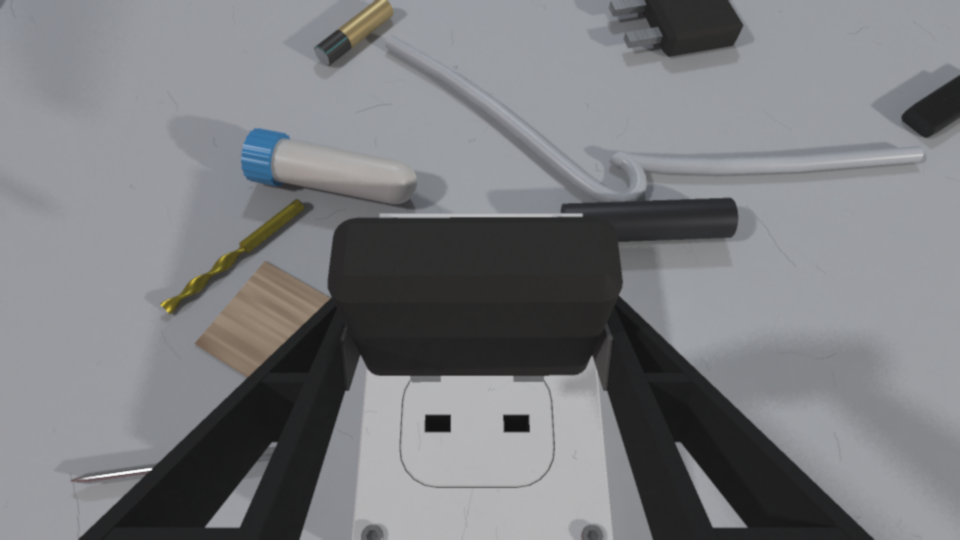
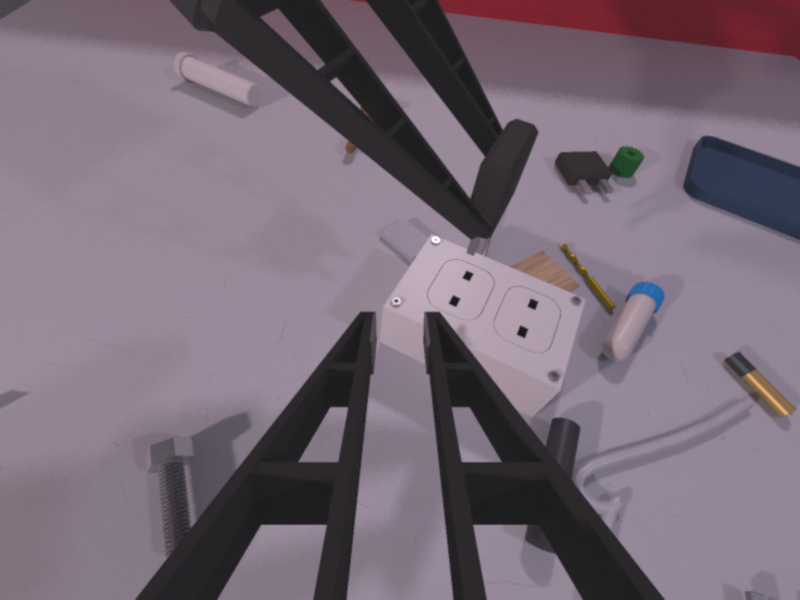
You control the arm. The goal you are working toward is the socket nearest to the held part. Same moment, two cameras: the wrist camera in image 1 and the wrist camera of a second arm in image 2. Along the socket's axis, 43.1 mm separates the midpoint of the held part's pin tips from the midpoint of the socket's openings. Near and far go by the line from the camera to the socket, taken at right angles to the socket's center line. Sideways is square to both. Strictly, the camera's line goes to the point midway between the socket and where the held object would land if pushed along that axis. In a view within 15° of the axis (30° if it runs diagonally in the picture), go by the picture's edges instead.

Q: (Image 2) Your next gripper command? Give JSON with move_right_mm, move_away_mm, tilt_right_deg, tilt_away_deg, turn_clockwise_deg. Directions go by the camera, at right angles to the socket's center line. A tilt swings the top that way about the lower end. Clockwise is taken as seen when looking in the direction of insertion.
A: {"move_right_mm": 0.0, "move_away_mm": 0.0, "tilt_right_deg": 0, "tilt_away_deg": 0, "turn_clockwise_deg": 0}
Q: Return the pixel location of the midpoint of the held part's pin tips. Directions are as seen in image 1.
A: x=477, y=373
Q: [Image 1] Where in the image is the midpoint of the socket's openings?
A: x=477, y=423
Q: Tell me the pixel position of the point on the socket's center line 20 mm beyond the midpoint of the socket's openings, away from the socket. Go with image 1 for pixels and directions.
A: x=477, y=403
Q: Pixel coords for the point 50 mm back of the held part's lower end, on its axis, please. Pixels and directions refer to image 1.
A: x=474, y=264
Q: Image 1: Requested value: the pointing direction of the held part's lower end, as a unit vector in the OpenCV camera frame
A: [0.01, 0.46, 0.89]
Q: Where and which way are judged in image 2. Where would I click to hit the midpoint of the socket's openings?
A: x=461, y=288
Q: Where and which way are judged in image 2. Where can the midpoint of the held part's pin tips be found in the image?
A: x=479, y=237
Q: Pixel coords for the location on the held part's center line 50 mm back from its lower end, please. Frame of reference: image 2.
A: x=509, y=151
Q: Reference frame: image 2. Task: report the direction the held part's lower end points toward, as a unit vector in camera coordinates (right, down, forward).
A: [-0.09, 0.58, 0.81]
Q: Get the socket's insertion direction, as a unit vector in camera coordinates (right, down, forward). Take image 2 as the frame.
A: [-0.09, 0.58, 0.81]
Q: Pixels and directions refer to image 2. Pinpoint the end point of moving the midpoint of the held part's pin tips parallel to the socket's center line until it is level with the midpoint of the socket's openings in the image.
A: x=461, y=288
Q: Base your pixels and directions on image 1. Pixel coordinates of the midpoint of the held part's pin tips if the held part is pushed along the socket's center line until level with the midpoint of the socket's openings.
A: x=477, y=423
